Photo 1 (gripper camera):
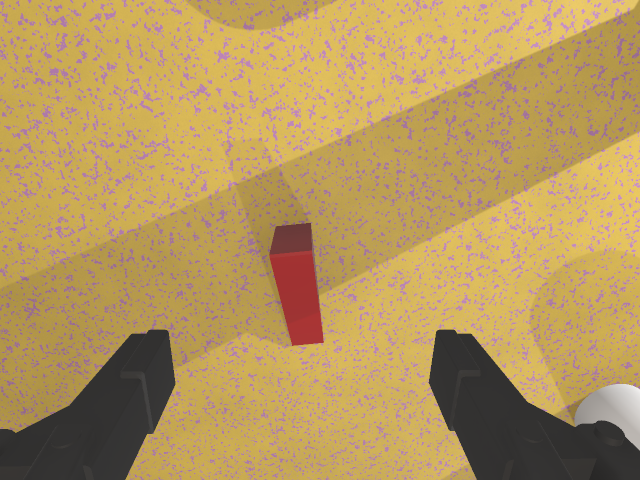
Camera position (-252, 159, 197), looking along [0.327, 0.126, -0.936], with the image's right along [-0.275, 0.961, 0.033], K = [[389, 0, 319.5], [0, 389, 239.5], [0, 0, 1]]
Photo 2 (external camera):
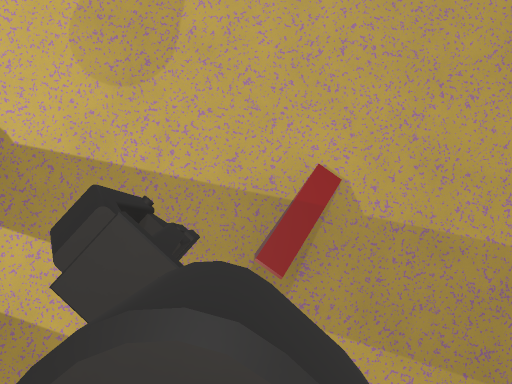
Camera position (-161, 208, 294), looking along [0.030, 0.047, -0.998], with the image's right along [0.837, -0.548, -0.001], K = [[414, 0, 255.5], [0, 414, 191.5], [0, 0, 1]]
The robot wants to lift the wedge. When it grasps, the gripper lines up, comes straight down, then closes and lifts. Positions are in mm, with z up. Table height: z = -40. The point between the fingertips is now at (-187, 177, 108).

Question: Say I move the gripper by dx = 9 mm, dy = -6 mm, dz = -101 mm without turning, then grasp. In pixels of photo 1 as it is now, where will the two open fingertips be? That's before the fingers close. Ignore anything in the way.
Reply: (221, 246) and (357, 247)

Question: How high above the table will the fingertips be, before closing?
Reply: 46 mm

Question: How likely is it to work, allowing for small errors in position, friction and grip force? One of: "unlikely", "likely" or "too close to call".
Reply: too close to call

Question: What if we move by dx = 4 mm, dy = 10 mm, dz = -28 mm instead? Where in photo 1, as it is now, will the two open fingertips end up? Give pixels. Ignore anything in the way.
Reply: (226, 321) and (430, 321)

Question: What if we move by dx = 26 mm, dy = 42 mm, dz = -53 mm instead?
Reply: (301, 348) and (463, 348)

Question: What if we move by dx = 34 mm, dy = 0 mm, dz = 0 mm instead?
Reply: (157, 450) and (391, 447)

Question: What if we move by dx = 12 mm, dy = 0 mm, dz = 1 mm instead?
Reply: (165, 394) and (416, 393)
